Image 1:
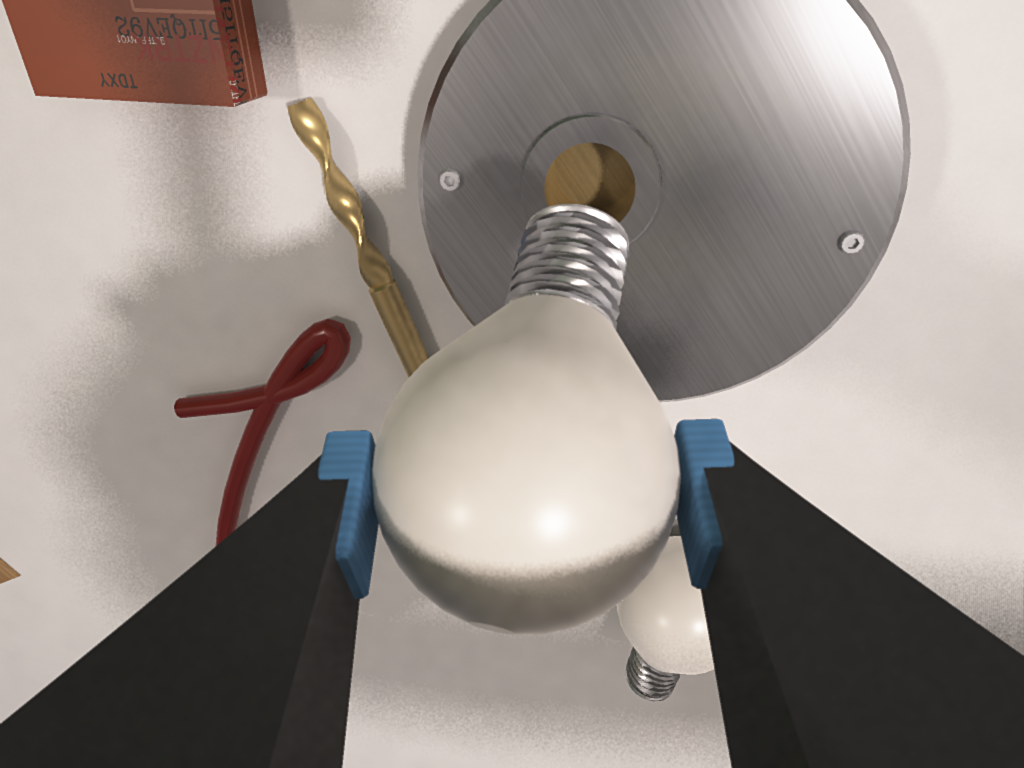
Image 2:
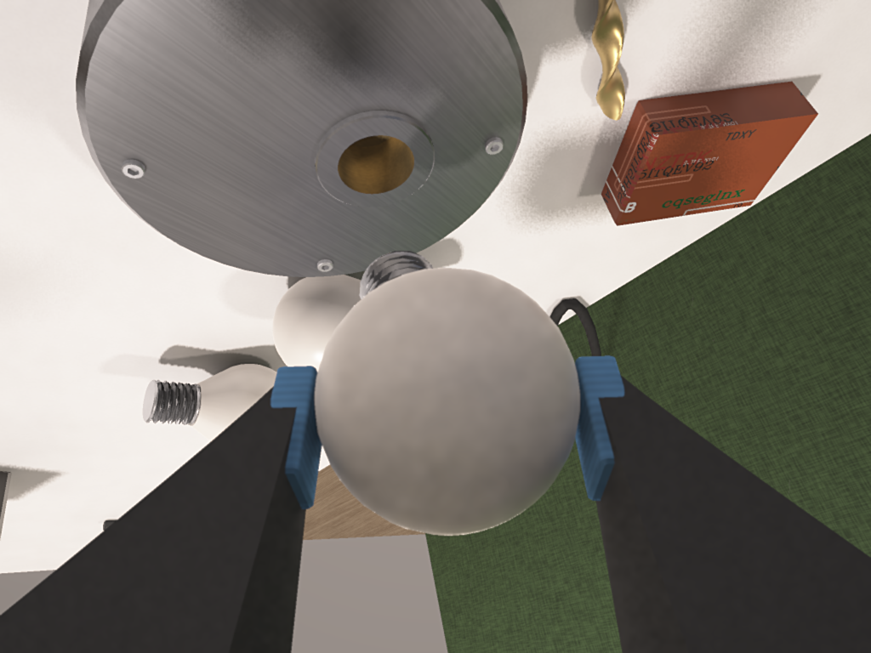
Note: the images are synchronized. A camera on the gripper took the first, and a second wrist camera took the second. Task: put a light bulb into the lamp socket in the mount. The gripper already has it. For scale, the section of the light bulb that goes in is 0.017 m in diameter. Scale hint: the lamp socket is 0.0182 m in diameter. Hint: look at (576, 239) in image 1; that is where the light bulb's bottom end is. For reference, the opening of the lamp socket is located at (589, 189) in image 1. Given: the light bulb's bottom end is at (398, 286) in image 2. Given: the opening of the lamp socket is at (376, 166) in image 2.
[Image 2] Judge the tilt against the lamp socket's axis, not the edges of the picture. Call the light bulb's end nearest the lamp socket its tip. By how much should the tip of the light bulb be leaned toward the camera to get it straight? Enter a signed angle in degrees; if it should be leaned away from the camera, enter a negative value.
29°

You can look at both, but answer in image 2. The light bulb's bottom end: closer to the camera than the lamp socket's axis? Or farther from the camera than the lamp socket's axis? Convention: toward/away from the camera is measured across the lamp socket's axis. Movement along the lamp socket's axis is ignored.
Farther

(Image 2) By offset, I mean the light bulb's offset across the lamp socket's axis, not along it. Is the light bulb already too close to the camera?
No

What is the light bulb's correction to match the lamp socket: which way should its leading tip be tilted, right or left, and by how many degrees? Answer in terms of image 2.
Right, 5 degrees

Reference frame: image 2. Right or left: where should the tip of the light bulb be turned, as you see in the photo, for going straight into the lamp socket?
right

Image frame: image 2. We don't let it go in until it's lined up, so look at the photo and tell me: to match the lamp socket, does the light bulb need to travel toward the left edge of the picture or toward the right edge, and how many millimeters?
Toward the right edge, 0.8 mm

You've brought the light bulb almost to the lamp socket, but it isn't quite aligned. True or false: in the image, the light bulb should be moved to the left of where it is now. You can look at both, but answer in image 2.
False
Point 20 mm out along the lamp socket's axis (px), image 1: (580, 223)
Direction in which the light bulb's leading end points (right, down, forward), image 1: [0.21, -0.87, 0.44]
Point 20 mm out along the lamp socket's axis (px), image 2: (390, 231)
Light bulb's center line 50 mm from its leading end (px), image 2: (466, 444)
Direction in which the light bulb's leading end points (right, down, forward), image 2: [-0.24, -0.48, 0.84]
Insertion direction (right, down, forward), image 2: [-0.20, -0.85, 0.49]
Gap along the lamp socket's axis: 33.3 mm
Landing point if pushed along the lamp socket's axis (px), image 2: (374, 173)
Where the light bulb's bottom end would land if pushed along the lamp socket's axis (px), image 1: (593, 179)
